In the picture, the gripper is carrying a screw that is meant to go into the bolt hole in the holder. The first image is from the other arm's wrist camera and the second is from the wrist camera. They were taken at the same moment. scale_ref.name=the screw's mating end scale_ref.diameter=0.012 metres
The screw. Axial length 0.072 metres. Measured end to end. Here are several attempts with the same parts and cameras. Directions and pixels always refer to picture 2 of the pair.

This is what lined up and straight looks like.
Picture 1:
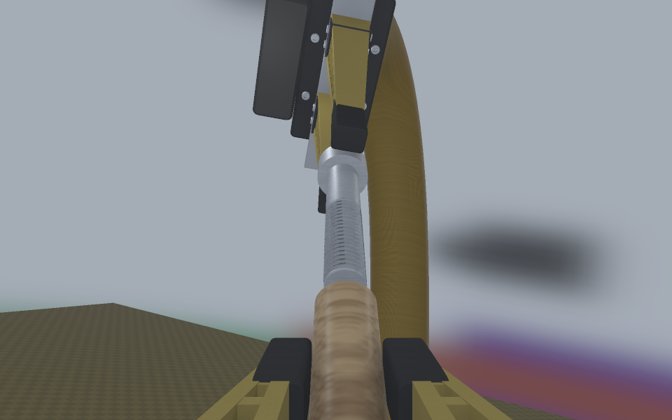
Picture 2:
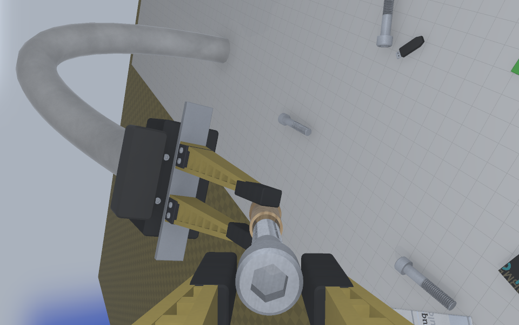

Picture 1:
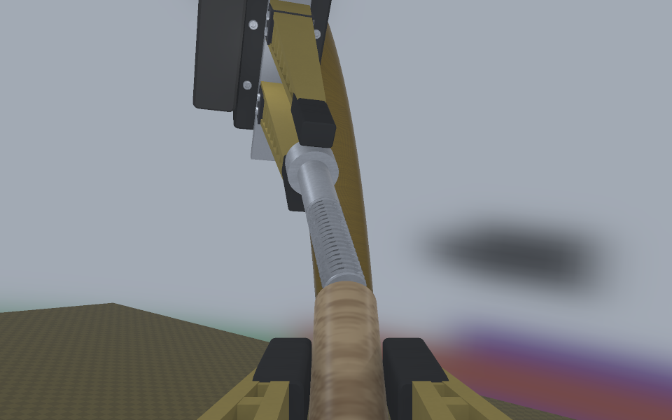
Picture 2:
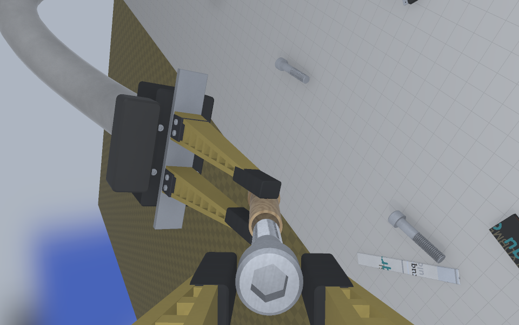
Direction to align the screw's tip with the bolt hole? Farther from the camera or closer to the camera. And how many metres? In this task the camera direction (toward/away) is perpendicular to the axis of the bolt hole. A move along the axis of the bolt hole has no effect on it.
0.000 m
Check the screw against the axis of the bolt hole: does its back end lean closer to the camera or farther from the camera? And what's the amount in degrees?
closer, 10.4°
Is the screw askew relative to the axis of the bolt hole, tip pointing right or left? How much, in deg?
right, 0.1°

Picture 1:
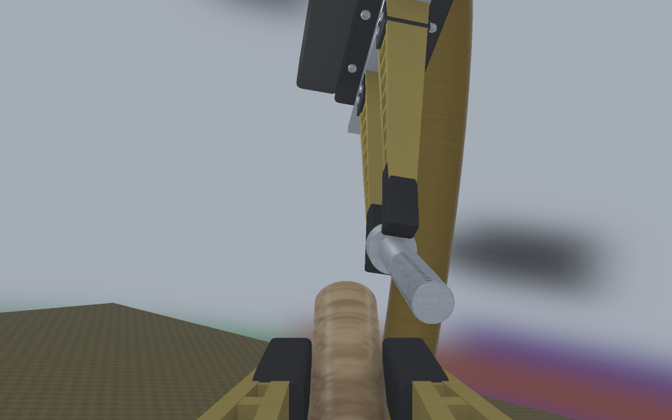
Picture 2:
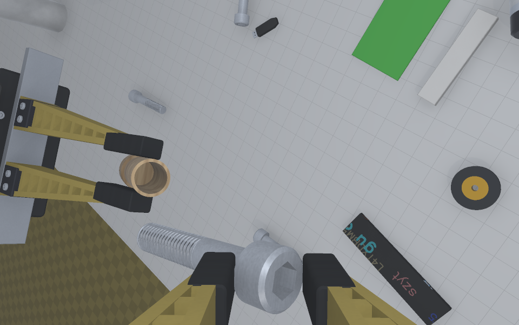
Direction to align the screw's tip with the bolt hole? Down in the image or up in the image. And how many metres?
up, 0.023 m
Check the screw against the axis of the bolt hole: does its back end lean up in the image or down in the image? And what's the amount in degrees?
down, 0.8°
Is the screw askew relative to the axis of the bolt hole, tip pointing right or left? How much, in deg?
left, 23.1°

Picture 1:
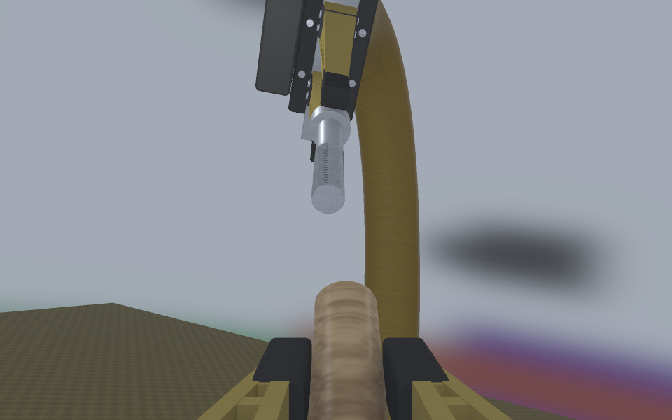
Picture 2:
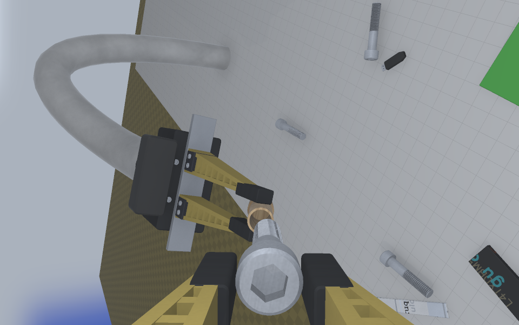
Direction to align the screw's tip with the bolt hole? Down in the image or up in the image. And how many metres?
down, 0.005 m
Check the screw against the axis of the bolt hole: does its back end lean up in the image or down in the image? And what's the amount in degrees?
0.0°
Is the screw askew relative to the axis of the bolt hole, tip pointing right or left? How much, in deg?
right, 0.3°

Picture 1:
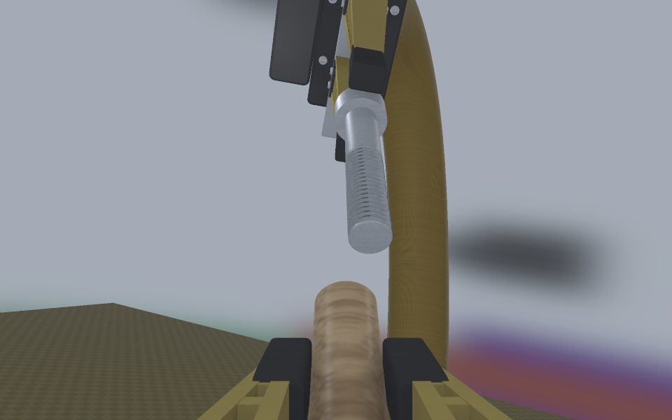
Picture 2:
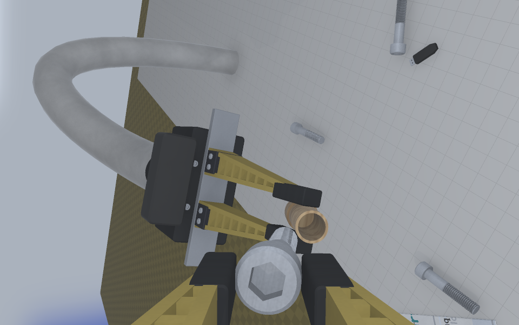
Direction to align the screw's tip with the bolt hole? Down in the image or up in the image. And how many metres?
up, 0.004 m
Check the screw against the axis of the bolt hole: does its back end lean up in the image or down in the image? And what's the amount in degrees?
up, 1.4°
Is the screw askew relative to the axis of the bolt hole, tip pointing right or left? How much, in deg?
right, 7.1°
